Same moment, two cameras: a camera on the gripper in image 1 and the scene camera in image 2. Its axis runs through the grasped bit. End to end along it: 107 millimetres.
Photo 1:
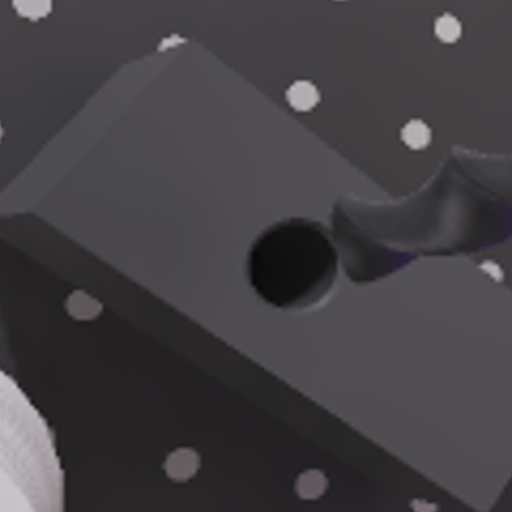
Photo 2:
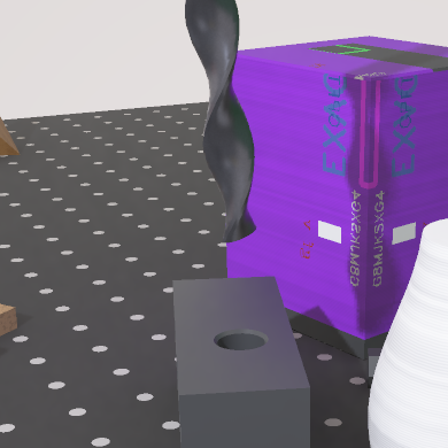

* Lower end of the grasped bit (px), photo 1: (353, 238)
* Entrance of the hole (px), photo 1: (296, 266)
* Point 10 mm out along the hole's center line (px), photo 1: (329, 265)
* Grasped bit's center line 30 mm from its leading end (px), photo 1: (490, 191)
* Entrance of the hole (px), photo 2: (241, 339)
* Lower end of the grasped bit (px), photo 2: (239, 234)
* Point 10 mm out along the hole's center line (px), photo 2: (240, 296)
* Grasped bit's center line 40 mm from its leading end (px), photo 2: (214, 37)
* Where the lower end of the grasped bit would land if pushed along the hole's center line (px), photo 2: (242, 347)
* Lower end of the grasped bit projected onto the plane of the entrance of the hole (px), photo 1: (267, 244)

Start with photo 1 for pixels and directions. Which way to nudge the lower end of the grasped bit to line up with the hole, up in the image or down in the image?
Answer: Down

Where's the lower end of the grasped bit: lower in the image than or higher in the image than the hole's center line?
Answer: Higher

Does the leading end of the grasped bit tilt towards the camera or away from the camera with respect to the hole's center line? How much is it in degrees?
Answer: Towards, 1°

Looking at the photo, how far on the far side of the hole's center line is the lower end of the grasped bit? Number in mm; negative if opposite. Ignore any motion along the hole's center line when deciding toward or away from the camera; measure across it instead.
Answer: -3

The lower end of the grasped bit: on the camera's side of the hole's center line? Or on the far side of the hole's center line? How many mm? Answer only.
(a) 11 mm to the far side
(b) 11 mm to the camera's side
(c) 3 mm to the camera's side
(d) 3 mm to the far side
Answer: c

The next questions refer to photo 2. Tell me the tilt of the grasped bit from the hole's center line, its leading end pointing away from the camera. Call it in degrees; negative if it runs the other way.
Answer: 4

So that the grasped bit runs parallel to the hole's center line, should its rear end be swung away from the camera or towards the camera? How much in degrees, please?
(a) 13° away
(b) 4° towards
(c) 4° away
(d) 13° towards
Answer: c
